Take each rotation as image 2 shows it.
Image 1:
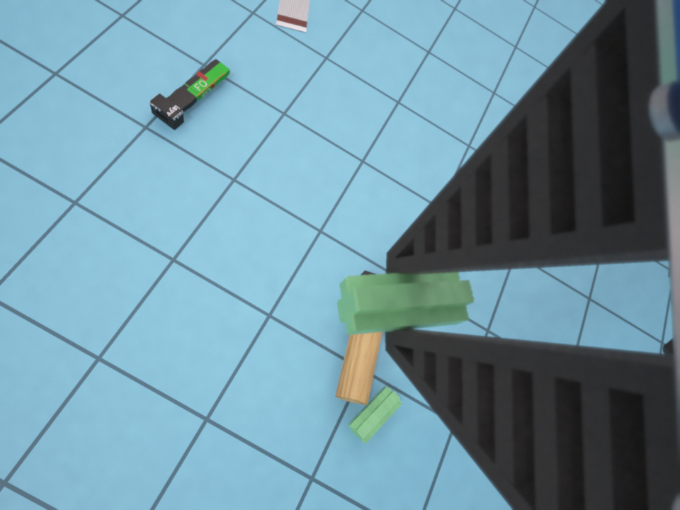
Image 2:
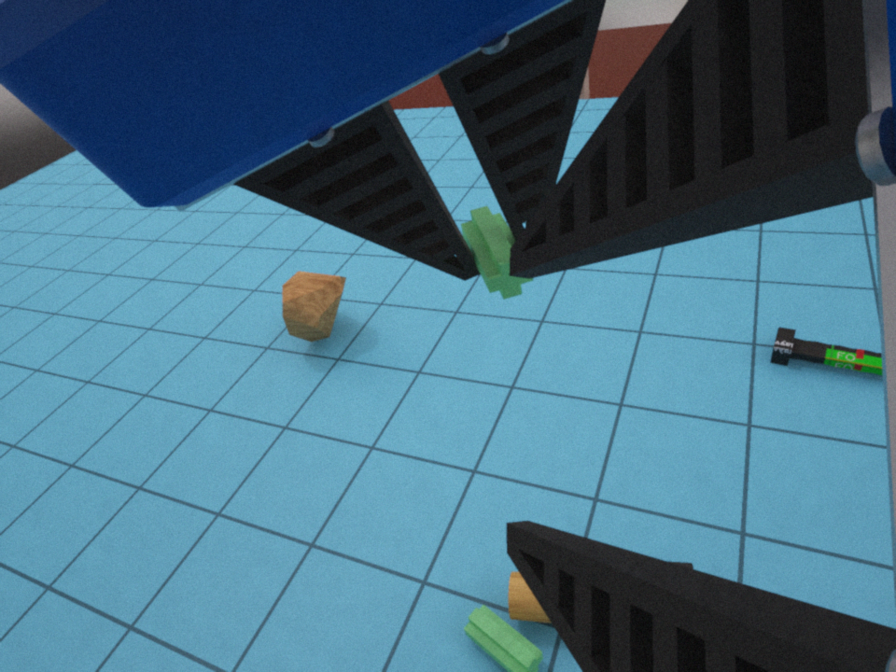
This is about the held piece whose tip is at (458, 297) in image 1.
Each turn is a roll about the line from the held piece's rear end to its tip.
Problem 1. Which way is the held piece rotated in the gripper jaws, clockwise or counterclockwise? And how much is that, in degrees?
Clockwise, 15°
